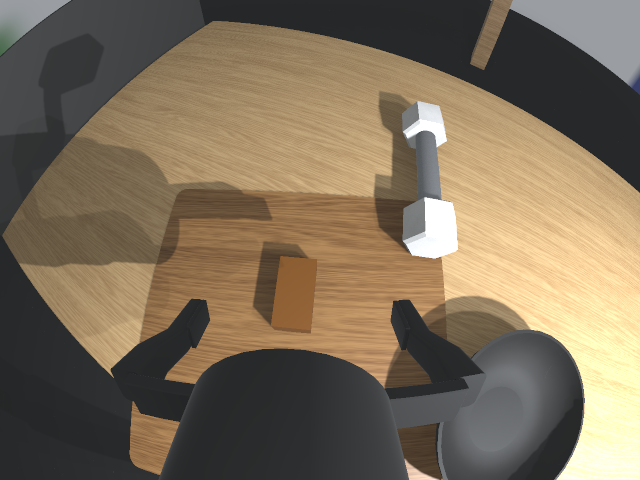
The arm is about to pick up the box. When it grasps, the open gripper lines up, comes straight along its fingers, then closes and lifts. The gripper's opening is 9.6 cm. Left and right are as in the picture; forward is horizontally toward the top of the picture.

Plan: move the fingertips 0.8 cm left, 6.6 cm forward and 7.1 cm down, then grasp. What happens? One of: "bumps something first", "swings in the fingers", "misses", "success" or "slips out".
misses

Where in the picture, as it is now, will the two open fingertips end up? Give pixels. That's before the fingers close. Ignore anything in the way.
[237, 248] and [354, 248]

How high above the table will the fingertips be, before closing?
3.6 cm
